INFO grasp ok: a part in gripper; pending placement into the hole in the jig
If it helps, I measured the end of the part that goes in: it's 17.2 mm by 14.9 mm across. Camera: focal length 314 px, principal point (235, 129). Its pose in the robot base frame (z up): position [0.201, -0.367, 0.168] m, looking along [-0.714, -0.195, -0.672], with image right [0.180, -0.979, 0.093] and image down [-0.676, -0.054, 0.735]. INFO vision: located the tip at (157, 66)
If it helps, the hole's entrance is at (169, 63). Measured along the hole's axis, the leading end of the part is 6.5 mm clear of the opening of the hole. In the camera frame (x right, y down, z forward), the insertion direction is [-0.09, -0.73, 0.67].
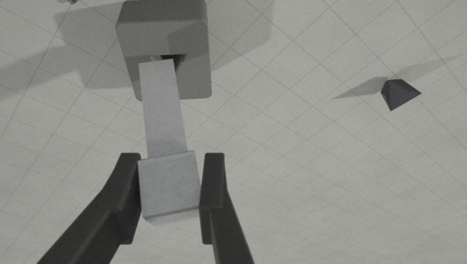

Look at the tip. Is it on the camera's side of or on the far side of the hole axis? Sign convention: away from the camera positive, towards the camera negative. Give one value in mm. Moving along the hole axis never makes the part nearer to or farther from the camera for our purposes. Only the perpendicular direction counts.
-2

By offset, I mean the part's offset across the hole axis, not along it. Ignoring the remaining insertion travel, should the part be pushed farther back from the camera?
Yes.

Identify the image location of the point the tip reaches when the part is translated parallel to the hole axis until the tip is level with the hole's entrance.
(158, 59)

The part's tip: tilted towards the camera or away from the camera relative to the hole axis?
Towards

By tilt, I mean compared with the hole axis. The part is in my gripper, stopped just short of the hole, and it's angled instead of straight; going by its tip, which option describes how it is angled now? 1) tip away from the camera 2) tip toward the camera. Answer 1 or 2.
2

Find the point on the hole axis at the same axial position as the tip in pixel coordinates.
(169, 71)

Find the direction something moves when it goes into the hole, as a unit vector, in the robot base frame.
[0.00, 0.00, -1.00]

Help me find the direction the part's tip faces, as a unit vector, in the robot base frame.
[0.24, 0.17, -0.96]

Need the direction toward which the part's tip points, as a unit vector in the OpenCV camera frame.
[-0.21, -0.87, 0.44]

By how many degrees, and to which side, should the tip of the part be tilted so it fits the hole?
10.6° to the right

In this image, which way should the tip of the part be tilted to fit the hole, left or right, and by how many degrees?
Right, 10.6 degrees

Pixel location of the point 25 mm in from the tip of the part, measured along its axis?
(162, 106)

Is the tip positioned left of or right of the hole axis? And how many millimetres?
6 mm left

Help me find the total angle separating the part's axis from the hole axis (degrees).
17.0
